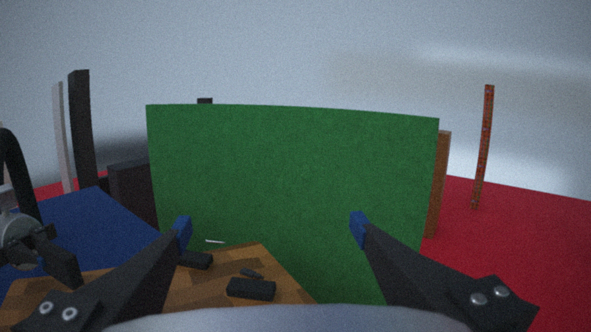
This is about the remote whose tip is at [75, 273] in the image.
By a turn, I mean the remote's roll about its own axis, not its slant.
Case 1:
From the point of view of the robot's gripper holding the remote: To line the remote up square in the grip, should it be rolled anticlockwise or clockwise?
Clockwise
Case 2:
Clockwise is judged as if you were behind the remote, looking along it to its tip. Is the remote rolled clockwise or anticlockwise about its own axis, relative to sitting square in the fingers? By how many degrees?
4° anticlockwise
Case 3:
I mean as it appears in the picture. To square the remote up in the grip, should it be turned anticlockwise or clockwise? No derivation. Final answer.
Anticlockwise
